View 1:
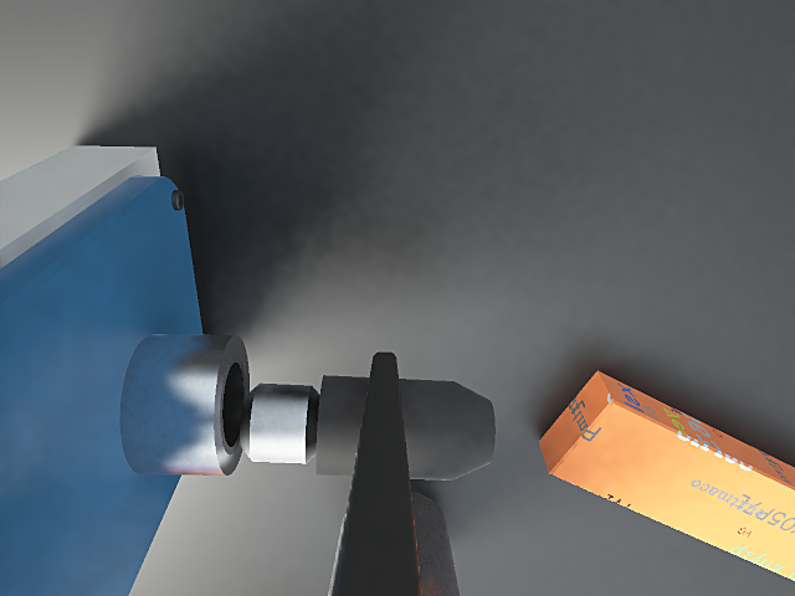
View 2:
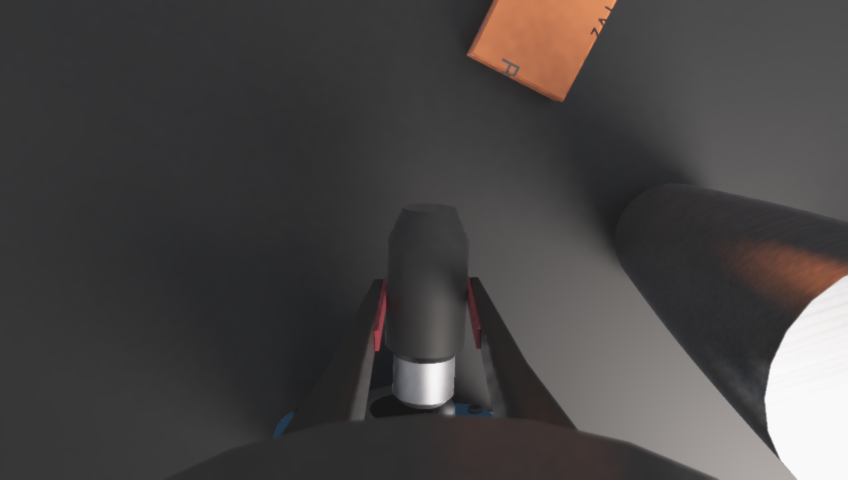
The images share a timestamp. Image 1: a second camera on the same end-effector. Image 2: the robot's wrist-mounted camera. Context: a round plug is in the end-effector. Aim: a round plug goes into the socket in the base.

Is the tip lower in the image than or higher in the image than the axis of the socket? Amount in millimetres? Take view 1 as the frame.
3.1 mm lower
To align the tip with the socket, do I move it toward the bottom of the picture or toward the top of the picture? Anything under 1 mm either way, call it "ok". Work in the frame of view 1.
up
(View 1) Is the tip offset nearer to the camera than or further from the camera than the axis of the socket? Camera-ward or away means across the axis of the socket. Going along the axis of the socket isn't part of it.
further
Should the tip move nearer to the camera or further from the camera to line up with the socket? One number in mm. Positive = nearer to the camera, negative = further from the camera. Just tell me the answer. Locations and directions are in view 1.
4.1
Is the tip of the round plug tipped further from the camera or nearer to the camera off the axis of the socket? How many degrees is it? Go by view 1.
2.8 deg nearer
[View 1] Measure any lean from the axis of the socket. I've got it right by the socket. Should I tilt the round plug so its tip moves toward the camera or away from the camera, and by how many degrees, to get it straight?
Tip away from the camera, 2.8°
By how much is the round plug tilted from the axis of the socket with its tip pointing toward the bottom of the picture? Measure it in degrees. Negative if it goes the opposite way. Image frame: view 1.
-1.7
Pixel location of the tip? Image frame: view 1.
[245, 421]
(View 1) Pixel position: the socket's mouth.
[233, 404]
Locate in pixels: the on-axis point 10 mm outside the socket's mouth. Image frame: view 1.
[289, 404]
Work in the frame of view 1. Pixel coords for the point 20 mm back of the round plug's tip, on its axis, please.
[352, 425]
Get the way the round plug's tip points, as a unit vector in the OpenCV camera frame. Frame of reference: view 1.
[-1.00, -0.05, -0.05]
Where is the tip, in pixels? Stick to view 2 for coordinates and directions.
[422, 399]
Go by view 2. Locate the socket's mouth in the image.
[401, 407]
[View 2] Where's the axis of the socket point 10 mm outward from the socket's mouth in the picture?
[400, 368]
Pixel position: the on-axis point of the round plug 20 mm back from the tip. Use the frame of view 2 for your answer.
[425, 318]
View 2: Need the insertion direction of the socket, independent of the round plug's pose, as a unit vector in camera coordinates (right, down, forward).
[0.02, 0.97, 0.23]
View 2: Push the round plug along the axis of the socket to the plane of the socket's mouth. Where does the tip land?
[422, 404]
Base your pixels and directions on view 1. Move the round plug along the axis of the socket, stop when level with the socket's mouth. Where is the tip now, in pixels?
[238, 421]
